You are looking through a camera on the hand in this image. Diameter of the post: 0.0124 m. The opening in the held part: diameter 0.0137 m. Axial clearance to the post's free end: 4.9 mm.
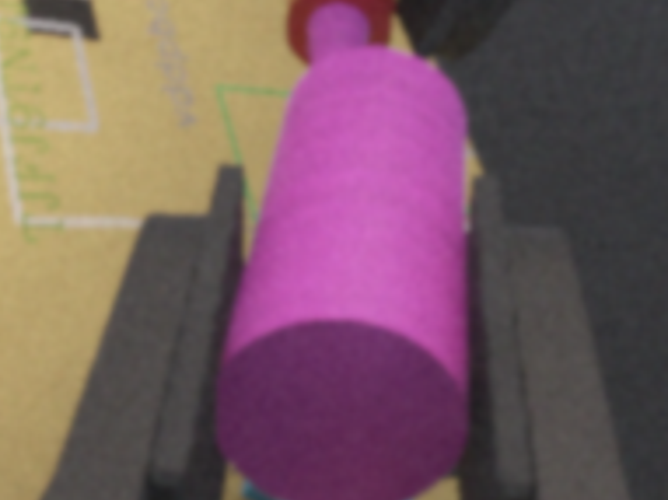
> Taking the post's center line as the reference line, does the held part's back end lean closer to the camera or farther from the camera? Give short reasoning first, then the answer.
Leading end at [374, 125]
30 mm back along its center line: [344, 376]
If it were straight, that would be at [365, 394]
The difference has a component of 15.7 px closer to the camera
At about 11.04 px/mm, that's 15.7 / 11.04 = 1.4 mm
Its back end leans asin(1.4 / 30) = 3° that way, so its leading end points farther from the camera
Answer: closer

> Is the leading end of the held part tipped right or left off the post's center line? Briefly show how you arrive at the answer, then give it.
Leading end at [374, 125]
30 mm back along its center line: [344, 376]
If it were straight, that would be at [365, 394]
The difference has a component of 22.4 px left
At about 14.93 px/mm, that's 22.4 / 14.93 = 1.5 mm
Its back end leans asin(1.5 / 30) = 3° that way, so its leading end points right
Answer: right

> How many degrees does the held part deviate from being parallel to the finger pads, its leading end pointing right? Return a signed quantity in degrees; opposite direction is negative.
3

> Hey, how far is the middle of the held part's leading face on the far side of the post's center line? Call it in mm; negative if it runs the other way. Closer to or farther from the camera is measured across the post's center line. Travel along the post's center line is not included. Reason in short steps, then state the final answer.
Leading end at [374, 125], post at [332, 90]
Gap along the axis ≈ 4.9 mm
Pushed straight on, it lands at [375, 94]
Its miss has a component of 1.2 px farther from the camera
Scale that way ≈ 8.87 px/mm
Offset = 1.2 / 8.87 = 0.1 mm
Answer: 0.1
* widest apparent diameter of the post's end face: 39 px
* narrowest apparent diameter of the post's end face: 33 px
